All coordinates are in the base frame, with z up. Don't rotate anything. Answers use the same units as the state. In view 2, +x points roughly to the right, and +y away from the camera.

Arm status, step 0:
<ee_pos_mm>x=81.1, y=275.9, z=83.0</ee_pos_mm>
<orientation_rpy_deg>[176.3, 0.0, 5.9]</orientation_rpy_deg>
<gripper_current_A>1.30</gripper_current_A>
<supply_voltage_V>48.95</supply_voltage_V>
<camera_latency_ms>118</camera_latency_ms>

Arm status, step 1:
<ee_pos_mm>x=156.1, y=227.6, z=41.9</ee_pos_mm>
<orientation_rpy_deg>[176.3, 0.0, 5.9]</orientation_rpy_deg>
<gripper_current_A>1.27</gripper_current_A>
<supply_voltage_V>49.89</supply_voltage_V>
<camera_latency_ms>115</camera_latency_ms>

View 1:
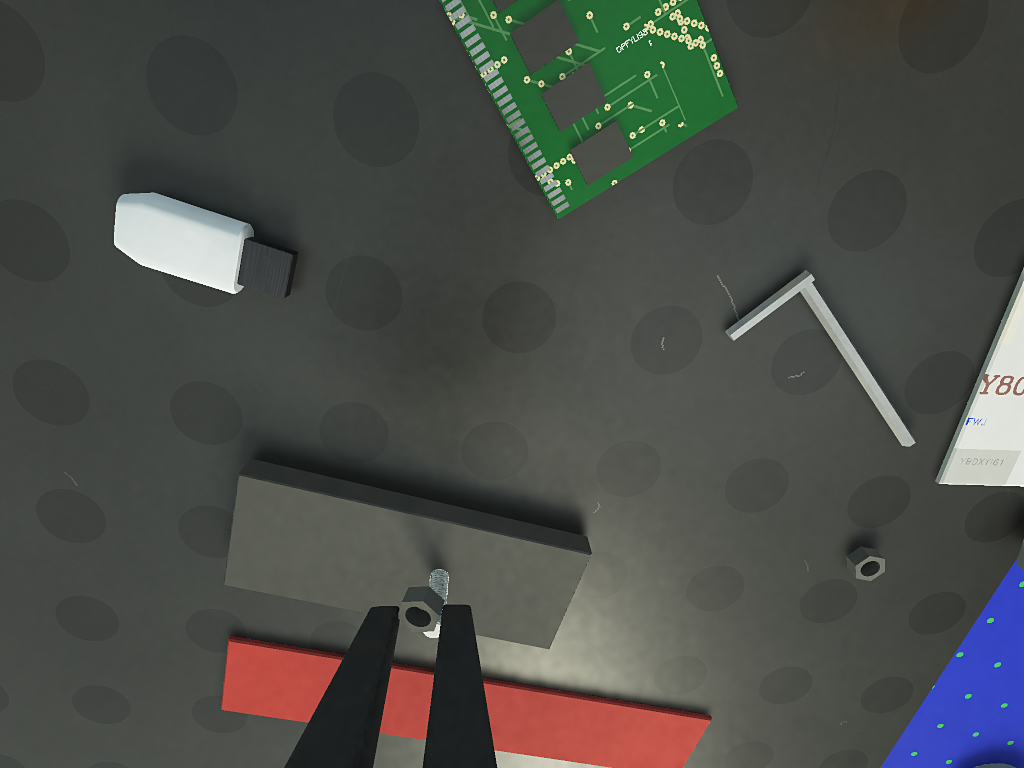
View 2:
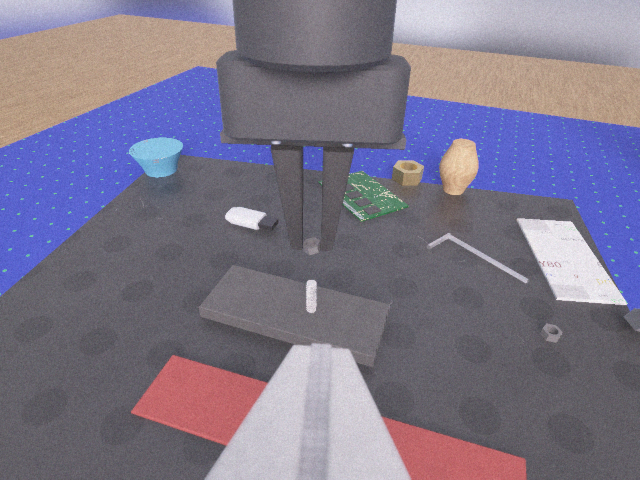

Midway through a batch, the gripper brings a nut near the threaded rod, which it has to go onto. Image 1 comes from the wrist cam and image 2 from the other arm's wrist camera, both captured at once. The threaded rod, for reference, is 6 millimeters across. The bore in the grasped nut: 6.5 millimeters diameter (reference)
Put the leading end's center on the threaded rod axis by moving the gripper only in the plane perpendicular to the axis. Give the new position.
x=158.5, y=208.1, z=41.9
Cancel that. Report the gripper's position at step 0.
x=81.1, y=275.9, z=83.0
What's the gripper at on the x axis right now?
156.1 mm
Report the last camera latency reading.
115 ms
